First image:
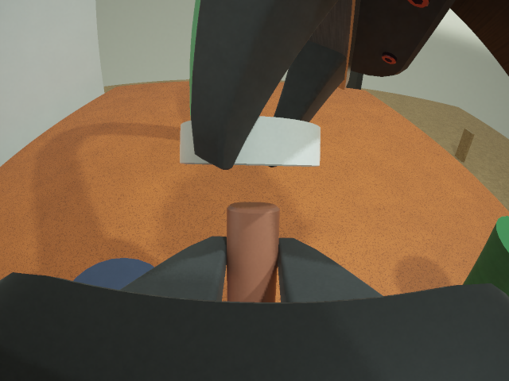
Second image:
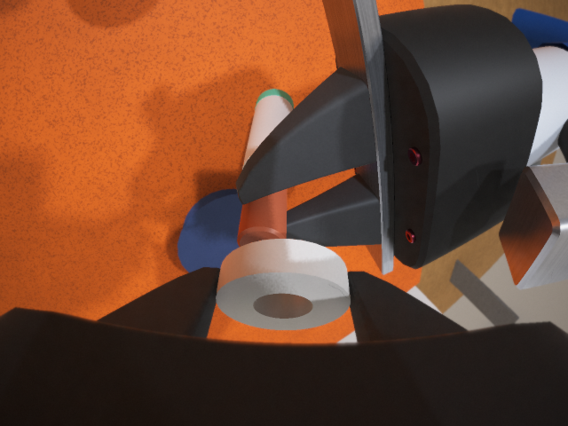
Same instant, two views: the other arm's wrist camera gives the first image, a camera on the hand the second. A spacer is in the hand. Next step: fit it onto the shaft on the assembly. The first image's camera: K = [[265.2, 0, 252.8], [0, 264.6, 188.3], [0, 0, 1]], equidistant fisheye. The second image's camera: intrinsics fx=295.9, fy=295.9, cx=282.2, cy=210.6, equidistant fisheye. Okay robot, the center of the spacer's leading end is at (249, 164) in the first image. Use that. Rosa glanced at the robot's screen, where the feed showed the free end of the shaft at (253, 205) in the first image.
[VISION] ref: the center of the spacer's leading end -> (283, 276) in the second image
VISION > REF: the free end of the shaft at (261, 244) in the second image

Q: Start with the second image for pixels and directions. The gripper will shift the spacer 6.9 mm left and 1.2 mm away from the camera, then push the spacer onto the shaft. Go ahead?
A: Yes. It's already straight, so go ahead.
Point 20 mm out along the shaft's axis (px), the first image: (255, 133)
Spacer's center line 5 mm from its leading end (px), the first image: (250, 144)
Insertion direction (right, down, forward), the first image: [-0.02, 0.99, 0.10]
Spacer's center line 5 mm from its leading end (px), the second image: (283, 292)
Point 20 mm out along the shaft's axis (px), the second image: (256, 305)
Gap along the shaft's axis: 11.4 mm
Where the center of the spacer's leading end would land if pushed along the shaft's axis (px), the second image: (284, 243)
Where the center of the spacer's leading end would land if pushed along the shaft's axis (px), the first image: (248, 209)

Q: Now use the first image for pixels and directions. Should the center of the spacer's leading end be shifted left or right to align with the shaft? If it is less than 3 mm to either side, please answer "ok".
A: ok
